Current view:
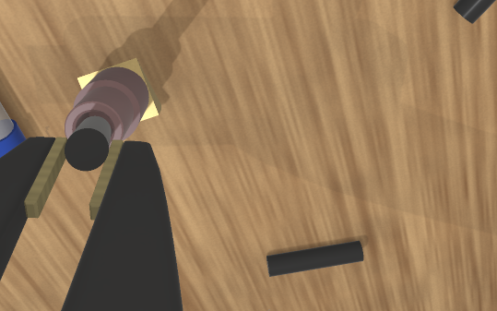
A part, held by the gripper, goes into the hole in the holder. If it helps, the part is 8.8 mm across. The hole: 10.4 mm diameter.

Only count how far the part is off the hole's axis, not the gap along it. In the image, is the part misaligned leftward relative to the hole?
No

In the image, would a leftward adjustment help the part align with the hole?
Yes

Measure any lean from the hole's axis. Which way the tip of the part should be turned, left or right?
It should be turned to the right.

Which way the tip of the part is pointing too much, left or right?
It points too much to the left.

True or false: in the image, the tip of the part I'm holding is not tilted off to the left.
False

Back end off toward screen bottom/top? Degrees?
Toward screen top, 14°

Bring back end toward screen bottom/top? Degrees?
Toward screen bottom, 14°

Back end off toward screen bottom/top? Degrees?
Toward screen top, 14°
